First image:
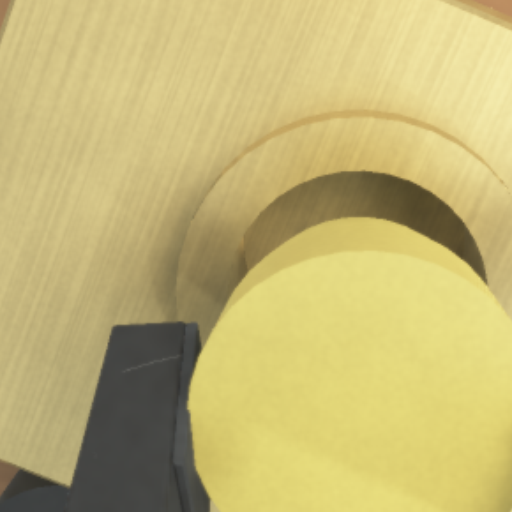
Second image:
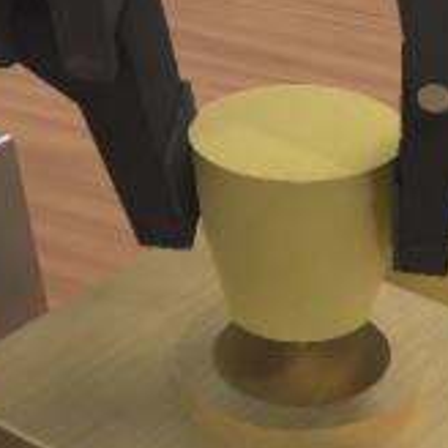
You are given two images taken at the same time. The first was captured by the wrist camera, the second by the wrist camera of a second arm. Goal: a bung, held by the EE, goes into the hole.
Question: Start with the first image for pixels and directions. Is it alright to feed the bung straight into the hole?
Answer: Yes. It's lined up and straight, so guide it straight in.
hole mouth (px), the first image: [356, 298]
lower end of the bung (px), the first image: [358, 327]
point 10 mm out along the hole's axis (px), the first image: [358, 322]
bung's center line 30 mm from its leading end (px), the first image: [363, 420]
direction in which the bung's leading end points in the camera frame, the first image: [0.06, -0.29, 0.96]
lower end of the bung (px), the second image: [300, 298]
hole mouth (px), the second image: [301, 351]
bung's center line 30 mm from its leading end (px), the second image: [298, 133]
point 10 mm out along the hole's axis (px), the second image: [300, 304]
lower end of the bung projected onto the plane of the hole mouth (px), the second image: [301, 352]
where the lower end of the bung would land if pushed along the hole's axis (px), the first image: [356, 300]
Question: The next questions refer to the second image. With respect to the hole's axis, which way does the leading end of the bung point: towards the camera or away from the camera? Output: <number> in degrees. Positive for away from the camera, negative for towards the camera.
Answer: 0
